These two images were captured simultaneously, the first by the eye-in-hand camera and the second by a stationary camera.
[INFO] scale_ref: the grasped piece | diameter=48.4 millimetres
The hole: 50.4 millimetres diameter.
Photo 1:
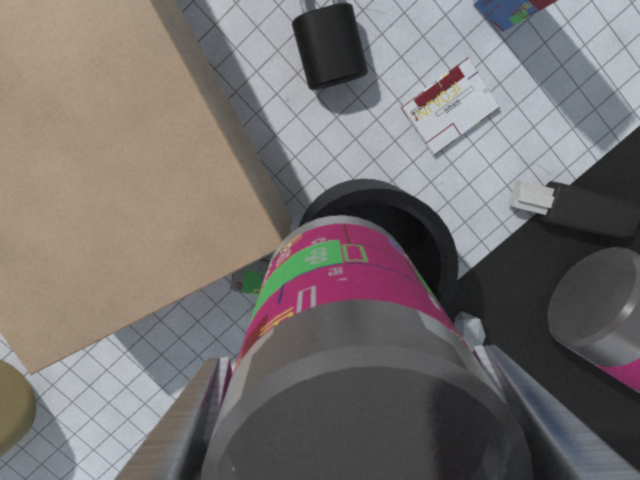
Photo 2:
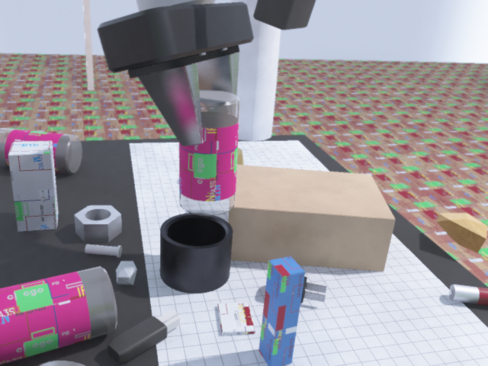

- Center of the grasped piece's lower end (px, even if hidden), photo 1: (339,285)
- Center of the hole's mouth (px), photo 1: (375,272)
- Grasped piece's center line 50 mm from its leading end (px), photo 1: (348,356)
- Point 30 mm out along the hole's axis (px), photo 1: (387,298)
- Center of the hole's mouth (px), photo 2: (196,229)
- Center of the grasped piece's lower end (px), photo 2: (207,204)
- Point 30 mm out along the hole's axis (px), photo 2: (198,198)
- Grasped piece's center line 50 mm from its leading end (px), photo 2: (208,150)
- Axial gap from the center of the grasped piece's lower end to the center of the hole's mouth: 18.4 mm
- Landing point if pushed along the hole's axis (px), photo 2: (206,223)
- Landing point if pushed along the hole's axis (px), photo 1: (336,271)
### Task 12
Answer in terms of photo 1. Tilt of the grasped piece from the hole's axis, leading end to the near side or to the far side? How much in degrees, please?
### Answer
Near side, 1.7°
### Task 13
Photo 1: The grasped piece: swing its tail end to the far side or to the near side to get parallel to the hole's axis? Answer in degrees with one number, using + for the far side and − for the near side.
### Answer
-1.7
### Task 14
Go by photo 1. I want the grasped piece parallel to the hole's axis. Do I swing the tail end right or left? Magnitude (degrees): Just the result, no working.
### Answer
Right, 1.1°
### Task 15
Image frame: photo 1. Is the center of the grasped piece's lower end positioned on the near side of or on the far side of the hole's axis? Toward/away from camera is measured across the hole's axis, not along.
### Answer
Near side
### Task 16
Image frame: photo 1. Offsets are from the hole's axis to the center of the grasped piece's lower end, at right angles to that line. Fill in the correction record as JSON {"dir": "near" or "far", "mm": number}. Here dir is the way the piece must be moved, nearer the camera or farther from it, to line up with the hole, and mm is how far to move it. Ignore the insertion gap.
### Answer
{"dir": "far", "mm": 5.1}
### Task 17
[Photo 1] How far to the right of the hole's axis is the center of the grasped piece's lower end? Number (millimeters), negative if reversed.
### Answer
-13.6
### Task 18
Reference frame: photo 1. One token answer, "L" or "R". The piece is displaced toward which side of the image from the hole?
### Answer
L
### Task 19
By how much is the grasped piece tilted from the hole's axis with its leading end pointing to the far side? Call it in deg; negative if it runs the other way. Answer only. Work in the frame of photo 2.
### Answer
-1.4
